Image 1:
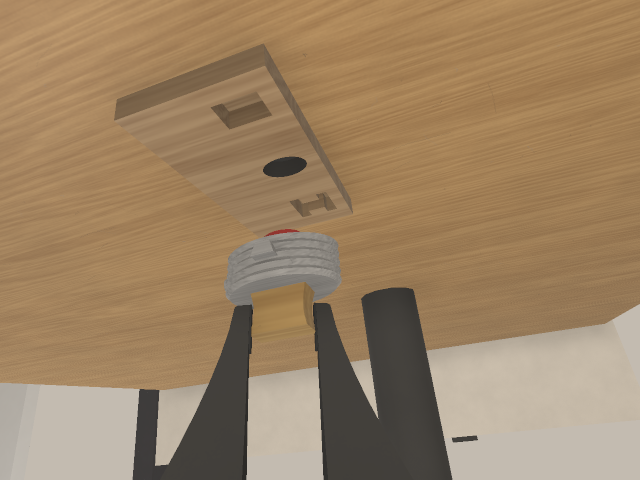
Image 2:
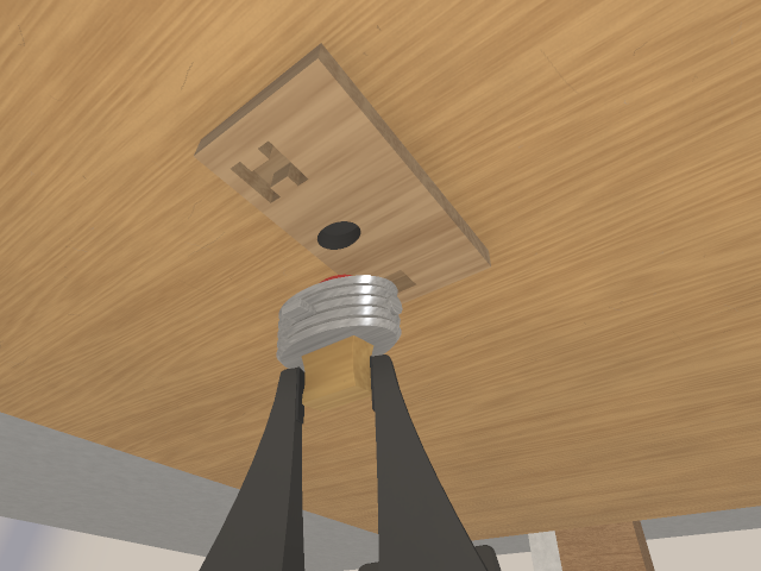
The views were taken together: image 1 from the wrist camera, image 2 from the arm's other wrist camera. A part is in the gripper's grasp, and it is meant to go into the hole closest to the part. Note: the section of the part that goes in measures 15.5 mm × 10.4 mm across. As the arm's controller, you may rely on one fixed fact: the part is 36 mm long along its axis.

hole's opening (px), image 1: (284, 167)
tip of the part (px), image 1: (282, 237)
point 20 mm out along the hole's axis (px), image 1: (288, 214)
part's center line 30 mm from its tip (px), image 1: (283, 316)
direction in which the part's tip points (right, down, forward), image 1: [-0.06, -0.84, 0.53]
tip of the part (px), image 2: (336, 285)
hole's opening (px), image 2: (338, 236)
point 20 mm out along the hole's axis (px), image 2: (334, 280)
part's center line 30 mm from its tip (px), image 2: (337, 378)
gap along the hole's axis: 26.7 mm
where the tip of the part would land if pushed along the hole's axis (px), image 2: (342, 224)
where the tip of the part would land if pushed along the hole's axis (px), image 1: (277, 175)

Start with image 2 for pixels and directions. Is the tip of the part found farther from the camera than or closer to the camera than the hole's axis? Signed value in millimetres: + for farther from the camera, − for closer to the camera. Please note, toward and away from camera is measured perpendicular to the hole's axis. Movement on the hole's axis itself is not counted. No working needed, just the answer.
-5.7

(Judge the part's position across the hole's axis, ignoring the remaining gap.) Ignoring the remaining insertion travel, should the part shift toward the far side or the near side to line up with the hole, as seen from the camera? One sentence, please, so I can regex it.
It should shift toward the far side.

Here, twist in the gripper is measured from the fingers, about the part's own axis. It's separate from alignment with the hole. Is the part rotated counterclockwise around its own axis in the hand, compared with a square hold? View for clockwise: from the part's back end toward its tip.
yes

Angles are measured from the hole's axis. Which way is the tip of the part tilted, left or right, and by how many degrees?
Left, 5.5 degrees

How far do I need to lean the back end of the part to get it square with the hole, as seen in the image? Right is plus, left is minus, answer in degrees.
-5.5°

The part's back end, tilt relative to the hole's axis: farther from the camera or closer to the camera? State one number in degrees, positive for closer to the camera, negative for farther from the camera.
-6.1
